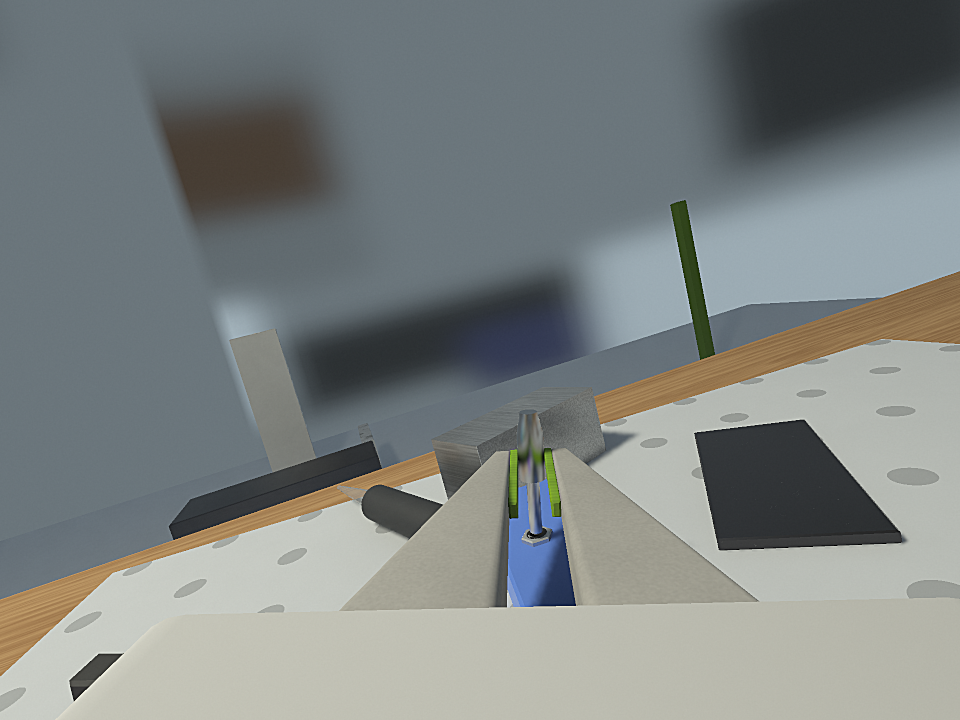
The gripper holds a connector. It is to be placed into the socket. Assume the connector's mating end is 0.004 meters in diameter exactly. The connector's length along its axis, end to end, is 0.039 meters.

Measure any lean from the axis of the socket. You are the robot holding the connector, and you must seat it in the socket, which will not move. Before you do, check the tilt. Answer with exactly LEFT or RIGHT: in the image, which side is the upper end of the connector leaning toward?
RIGHT
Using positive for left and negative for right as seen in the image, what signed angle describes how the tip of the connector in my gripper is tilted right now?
10°
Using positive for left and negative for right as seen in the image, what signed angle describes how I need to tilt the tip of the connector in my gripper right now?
-10°
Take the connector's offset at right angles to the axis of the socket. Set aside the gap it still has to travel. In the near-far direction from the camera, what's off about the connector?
It's too near the camera.
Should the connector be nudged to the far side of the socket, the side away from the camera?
Yes
